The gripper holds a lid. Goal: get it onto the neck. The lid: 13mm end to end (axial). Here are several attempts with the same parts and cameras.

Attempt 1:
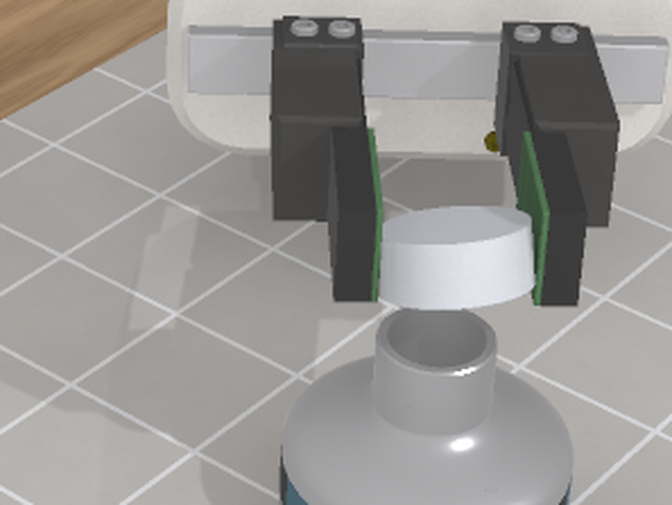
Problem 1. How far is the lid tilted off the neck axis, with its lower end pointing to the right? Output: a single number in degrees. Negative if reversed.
9

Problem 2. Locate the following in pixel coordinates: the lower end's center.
(458,288)

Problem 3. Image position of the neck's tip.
(437,337)

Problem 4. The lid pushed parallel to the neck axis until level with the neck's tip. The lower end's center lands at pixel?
(453,336)

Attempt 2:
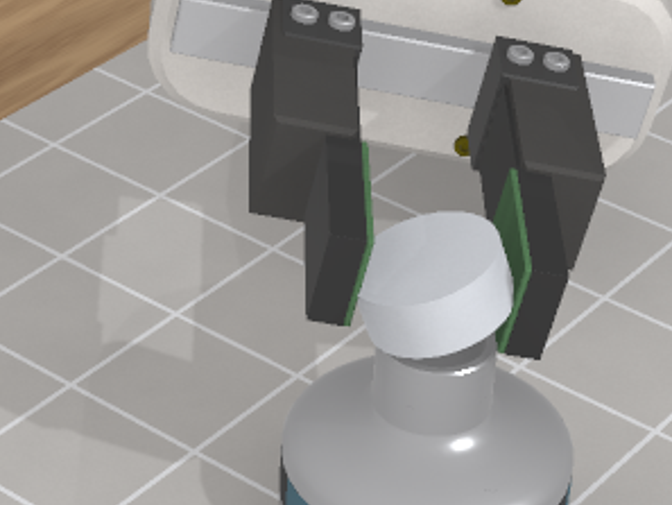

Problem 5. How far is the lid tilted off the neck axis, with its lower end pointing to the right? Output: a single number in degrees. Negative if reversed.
19

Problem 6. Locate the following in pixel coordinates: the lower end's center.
(441,310)

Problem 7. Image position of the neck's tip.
(437,337)

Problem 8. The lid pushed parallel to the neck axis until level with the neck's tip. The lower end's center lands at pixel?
(438,343)

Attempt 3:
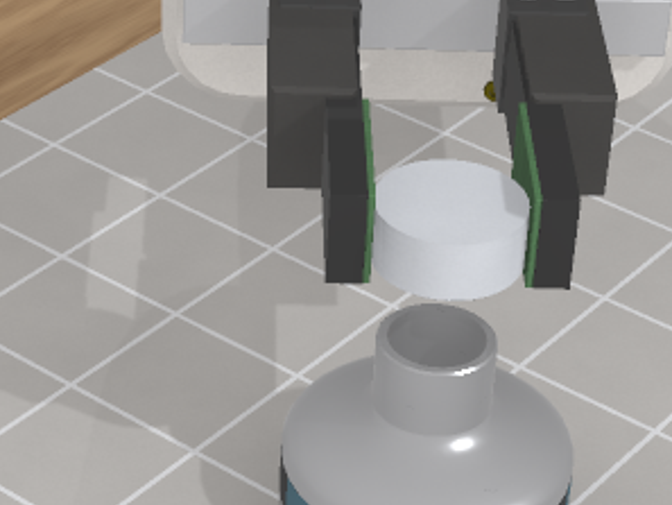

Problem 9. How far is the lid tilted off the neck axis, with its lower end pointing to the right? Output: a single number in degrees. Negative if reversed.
0

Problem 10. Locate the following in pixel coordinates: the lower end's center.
(446,257)

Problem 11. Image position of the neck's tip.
(437,337)

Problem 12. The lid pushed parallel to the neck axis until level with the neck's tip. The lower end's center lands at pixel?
(439,331)

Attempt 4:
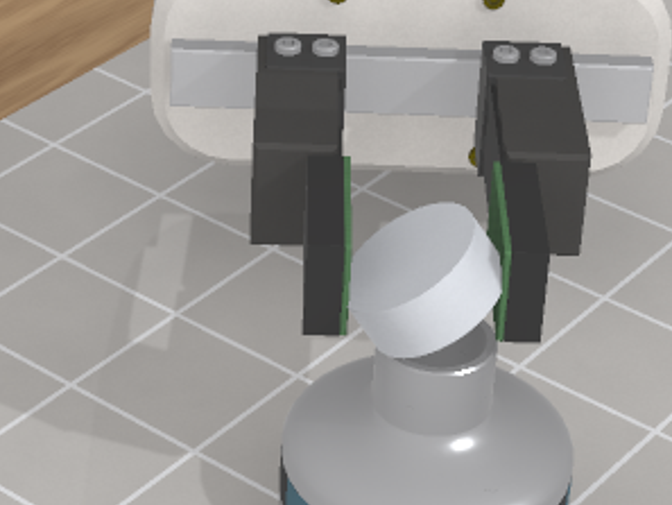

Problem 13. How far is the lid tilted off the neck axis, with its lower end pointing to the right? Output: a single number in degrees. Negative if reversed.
34

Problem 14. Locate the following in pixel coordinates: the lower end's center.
(439,303)

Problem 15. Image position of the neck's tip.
(437,337)

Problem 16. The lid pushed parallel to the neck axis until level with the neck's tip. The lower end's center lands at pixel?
(436,337)
